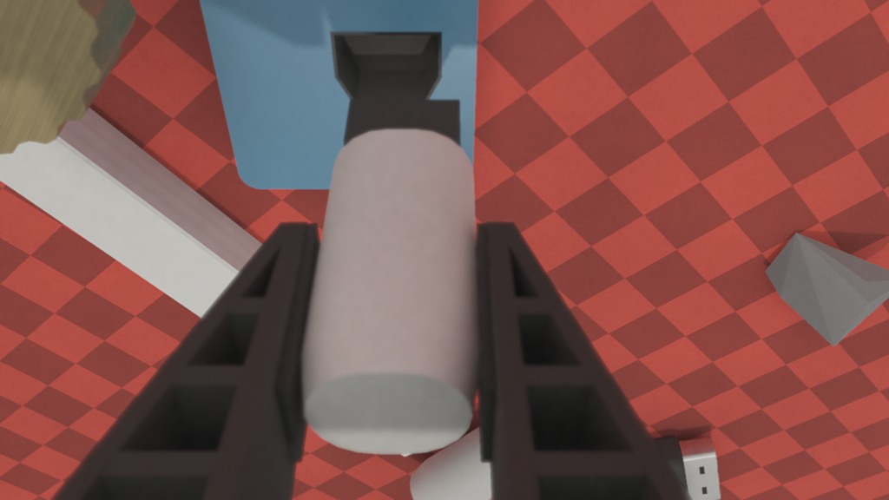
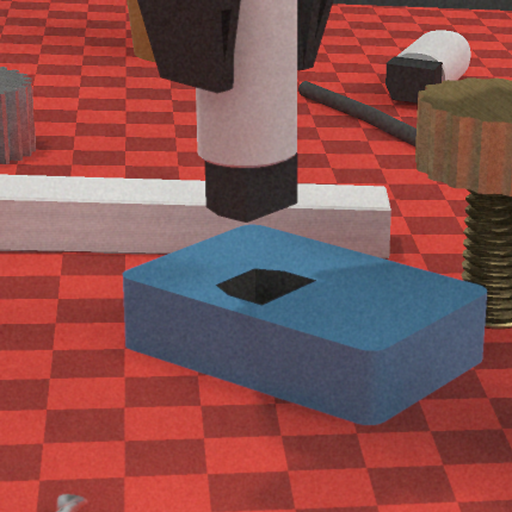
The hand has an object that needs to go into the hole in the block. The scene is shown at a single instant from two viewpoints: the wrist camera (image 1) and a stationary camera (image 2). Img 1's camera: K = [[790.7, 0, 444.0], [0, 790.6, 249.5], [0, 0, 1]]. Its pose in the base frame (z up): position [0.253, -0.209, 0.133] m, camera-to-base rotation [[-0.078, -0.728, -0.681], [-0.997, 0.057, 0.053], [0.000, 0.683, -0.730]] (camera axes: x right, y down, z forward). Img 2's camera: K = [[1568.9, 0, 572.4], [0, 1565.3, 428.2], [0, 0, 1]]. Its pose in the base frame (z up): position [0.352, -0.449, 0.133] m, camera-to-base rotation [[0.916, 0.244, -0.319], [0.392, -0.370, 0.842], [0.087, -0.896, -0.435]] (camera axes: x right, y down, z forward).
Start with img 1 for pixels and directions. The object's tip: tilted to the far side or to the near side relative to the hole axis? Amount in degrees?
near side, 1°
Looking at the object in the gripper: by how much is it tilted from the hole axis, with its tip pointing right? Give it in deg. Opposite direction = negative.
0
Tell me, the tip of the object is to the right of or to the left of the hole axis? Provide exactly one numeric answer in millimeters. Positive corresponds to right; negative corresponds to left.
+4
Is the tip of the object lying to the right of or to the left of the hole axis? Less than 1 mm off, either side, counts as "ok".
right
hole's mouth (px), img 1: [388, 69]
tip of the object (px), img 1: [406, 131]
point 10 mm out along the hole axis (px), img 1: [384, 102]
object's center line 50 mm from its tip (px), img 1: [389, 405]
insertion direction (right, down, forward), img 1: [0.00, -0.68, 0.73]
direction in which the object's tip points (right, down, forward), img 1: [0.00, -0.69, 0.72]
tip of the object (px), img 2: [248, 207]
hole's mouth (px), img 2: [262, 284]
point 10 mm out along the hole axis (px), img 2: [262, 238]
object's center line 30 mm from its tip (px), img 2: [246, 54]
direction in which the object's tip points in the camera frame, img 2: [-0.07, 0.90, 0.43]
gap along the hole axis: 17 mm
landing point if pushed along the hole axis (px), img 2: [248, 288]
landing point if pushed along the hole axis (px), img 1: [409, 72]
